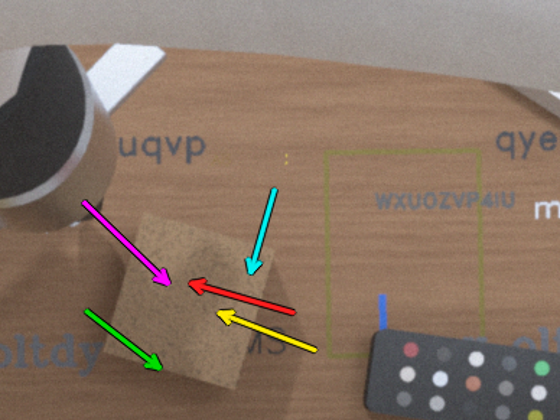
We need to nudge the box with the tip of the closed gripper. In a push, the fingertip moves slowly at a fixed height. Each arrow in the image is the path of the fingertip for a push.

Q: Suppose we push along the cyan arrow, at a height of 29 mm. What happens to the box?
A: It slides, and turns clockwise by about 20° (seen from above).
